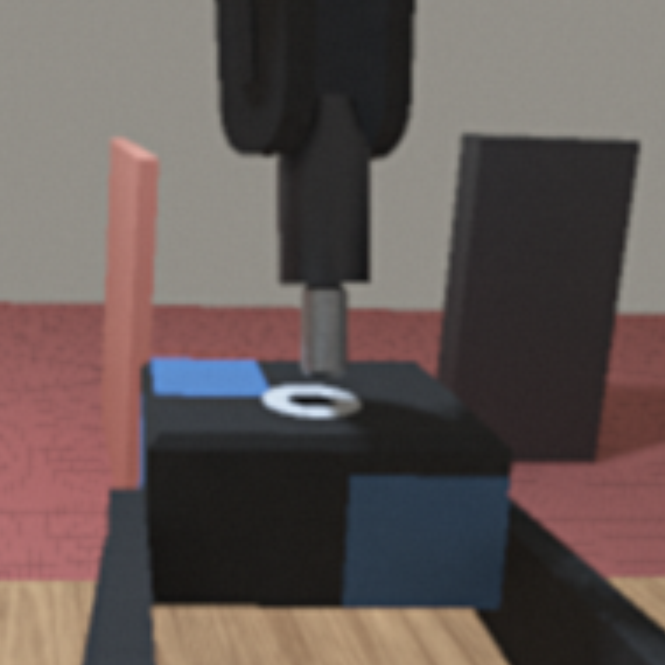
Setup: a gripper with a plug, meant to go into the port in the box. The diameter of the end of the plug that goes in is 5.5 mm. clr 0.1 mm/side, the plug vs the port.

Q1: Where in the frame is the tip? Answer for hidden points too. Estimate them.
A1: (324, 375)
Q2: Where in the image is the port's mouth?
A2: (311, 400)
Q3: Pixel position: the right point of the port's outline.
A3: (335, 402)
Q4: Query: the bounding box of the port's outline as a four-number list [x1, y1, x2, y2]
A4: [286, 393, 335, 408]
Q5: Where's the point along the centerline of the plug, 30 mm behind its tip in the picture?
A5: (323, 124)
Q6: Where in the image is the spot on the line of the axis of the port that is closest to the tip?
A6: (312, 378)
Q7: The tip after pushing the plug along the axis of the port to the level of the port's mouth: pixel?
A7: (323, 398)
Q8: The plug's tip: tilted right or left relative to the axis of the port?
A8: right
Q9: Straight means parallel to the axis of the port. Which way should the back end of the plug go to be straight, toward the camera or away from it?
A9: Toward the camera, by 10°.
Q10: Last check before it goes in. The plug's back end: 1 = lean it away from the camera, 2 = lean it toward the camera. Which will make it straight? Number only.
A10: 2
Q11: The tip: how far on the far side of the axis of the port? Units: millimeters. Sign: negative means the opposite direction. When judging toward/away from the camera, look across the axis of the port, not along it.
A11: 1
